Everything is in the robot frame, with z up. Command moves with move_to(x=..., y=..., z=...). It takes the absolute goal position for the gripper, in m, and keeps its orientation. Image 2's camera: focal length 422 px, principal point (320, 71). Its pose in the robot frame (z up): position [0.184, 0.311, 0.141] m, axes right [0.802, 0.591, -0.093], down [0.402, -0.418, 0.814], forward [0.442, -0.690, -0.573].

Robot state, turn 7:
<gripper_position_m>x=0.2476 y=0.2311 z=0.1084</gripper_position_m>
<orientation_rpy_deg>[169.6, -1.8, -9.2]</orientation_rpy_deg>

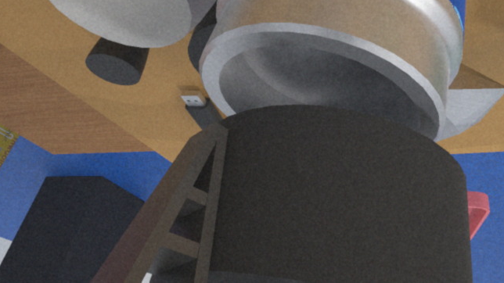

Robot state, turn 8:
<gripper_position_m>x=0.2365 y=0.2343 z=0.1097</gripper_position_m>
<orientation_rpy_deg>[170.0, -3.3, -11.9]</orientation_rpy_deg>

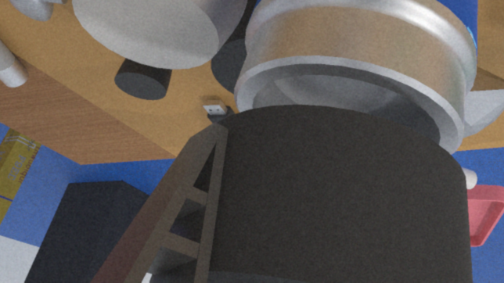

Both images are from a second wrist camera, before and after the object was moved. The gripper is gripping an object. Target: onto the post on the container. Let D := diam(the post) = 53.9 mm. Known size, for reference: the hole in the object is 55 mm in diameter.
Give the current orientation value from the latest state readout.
[170.0, -3.3, -11.9]
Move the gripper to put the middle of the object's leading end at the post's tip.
move_to(x=0.2365, y=0.2381, z=0.0983)
